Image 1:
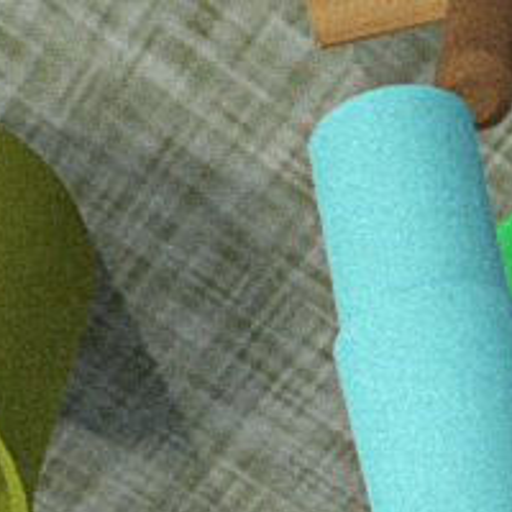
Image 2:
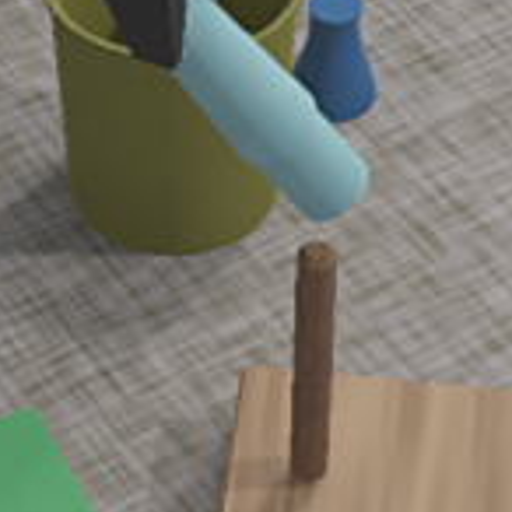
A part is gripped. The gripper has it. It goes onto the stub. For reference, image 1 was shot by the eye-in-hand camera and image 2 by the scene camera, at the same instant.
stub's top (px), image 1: (472, 99)
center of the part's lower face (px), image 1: (390, 135)
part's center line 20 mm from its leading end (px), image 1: (432, 353)
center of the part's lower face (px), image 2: (334, 189)
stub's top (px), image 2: (317, 249)
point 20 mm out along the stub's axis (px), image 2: (320, 164)
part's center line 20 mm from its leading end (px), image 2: (271, 121)
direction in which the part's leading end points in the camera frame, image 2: [0.53, 0.61, 0.59]
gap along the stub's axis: 8.7 mm
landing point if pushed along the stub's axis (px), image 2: (333, 226)
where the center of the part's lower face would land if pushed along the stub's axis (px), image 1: (399, 89)

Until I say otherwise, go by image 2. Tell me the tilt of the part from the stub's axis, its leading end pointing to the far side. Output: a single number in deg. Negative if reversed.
+6

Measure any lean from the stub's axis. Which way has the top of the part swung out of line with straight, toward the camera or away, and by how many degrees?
Toward the camera, 6°

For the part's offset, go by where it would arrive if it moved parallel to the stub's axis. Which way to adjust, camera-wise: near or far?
Near.

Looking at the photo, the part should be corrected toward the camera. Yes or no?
Yes

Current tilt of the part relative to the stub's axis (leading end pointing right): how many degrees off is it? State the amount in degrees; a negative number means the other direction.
+33

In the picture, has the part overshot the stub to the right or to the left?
It has overshot to the right.

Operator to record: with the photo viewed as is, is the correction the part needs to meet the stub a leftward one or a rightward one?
Leftward
